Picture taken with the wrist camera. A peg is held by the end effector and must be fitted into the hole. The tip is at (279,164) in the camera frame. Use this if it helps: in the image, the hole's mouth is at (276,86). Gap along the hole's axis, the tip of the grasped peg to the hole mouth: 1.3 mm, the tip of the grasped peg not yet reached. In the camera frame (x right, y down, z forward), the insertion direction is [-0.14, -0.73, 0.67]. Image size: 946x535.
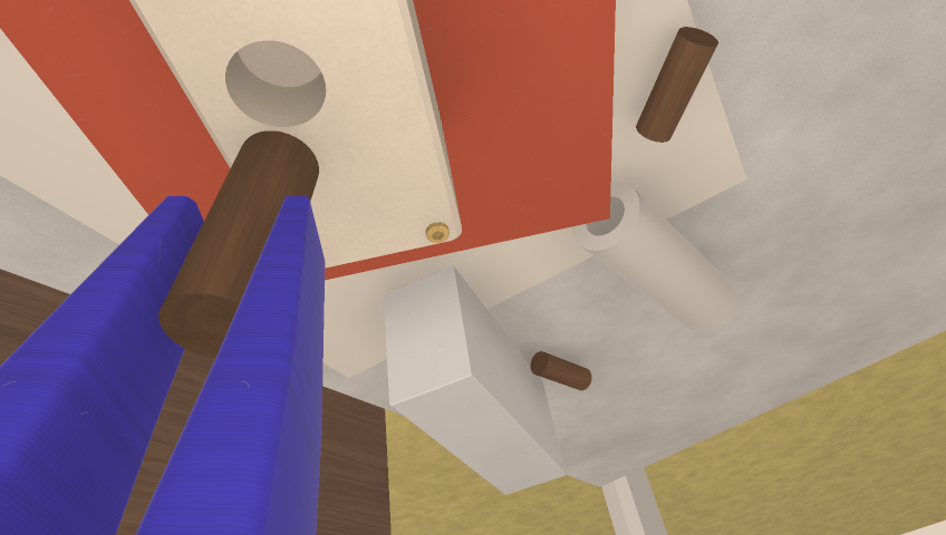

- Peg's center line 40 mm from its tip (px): (214,326)
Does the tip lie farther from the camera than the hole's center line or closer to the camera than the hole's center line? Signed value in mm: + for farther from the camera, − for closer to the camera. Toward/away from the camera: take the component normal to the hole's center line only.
15.7
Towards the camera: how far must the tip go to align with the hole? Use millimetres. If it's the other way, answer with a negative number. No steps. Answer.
15.7
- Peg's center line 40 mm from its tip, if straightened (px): (259,332)
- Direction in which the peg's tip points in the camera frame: [0.00, -0.71, 0.71]
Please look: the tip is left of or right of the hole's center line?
Right
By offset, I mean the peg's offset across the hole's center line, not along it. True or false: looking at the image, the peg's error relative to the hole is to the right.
True
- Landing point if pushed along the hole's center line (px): (280,160)
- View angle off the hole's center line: 31 degrees
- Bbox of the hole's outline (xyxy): [225, 40, 325, 126]
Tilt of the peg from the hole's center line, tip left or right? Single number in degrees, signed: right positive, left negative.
9
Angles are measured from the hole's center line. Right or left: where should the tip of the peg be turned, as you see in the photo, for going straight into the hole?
left
